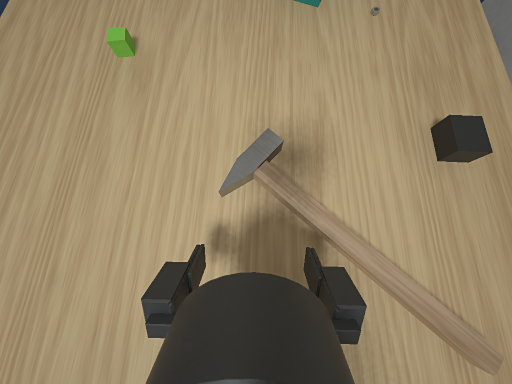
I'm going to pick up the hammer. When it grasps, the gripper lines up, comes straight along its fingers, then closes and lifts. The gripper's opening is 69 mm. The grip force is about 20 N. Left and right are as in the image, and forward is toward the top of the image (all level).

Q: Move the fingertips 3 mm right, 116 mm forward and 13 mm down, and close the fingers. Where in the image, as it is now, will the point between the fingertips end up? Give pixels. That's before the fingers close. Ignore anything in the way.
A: [258, 123]

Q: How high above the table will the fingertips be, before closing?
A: 34 mm

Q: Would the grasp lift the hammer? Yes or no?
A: No
